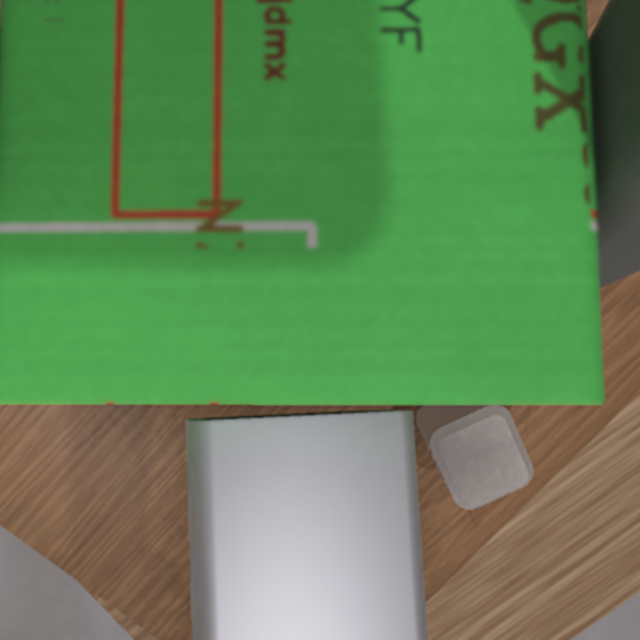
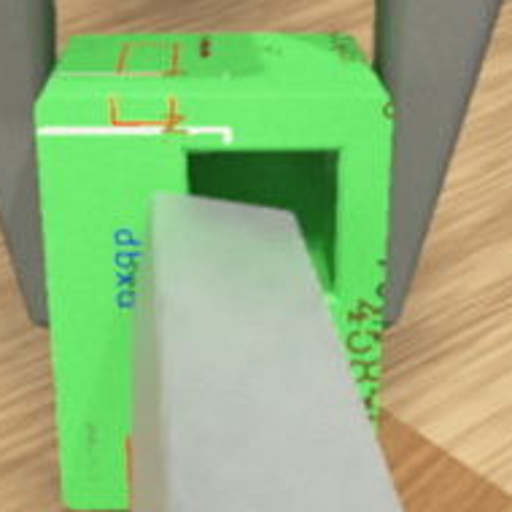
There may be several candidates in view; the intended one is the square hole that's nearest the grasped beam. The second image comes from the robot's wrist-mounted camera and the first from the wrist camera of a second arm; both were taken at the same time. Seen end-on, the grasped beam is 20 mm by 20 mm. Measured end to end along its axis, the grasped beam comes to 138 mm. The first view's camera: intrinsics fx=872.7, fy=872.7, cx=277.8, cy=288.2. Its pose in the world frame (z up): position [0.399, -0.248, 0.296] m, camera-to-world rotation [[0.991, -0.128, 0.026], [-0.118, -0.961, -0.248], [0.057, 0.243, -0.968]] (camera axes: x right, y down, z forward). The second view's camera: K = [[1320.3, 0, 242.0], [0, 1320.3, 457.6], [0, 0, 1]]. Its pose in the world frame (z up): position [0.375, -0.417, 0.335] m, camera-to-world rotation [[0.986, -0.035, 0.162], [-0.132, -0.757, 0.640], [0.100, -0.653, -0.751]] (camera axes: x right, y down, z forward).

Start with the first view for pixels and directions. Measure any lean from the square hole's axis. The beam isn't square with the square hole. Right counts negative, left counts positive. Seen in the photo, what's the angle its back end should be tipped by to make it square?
3°
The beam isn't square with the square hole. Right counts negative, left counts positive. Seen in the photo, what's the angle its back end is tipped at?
-3°
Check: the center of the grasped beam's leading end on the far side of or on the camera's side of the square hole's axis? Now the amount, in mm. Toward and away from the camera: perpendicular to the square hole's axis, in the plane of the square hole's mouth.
5.7 mm to the far side
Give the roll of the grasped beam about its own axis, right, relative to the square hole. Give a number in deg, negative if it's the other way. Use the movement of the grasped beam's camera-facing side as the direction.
10
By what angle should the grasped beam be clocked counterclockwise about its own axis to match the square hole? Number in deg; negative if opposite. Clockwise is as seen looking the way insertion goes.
10
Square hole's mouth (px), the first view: [362, 404]
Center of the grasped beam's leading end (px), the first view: [289, 415]
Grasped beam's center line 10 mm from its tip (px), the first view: [294, 518]
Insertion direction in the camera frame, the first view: [0.00, -0.99, 0.13]
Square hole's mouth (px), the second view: [262, 227]
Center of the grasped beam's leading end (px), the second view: [212, 271]
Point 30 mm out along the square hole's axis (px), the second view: [273, 306]
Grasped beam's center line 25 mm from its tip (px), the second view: [223, 341]
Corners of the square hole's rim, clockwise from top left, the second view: [185, 153], [339, 152], [334, 297], [188, 298]
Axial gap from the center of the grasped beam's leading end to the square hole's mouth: 1.1 mm
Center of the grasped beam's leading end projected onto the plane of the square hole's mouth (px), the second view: [212, 268]
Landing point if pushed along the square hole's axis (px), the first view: [289, 403]
